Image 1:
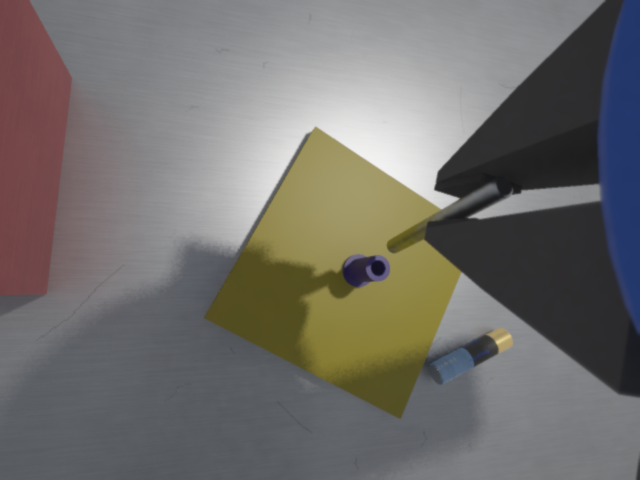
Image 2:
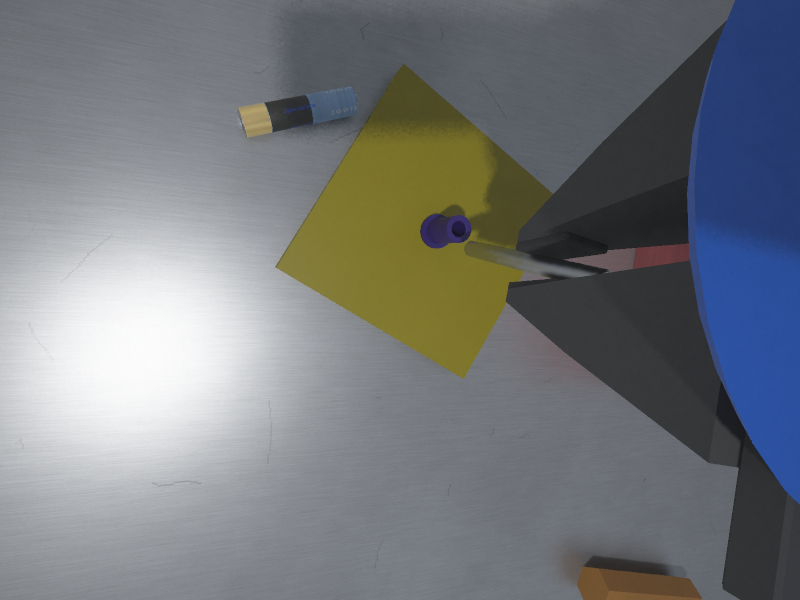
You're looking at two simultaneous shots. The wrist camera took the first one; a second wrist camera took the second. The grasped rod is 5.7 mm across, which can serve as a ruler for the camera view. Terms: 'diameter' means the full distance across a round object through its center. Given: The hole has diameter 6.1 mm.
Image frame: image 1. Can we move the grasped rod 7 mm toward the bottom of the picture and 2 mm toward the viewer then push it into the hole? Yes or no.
No. Tilt the grasped rod's rear end 7.5° toward the bottom of the picture, pivoting on its tip. Then make that move, and slide it straight in.
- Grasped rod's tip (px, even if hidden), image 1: (392, 246)
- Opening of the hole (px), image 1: (378, 268)
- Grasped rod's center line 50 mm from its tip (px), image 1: (472, 203)
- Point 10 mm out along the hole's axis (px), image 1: (389, 266)
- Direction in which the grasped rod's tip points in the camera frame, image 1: [-0.27, 0.25, 0.93]
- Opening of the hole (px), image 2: (459, 229)
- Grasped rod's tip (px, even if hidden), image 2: (470, 248)
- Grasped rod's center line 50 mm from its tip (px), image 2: (568, 272)
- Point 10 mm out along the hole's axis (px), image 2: (472, 227)
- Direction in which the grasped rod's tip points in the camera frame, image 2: [-0.36, -0.23, 0.91]
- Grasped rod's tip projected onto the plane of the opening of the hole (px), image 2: (455, 248)
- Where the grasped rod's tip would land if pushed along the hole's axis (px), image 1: (379, 249)
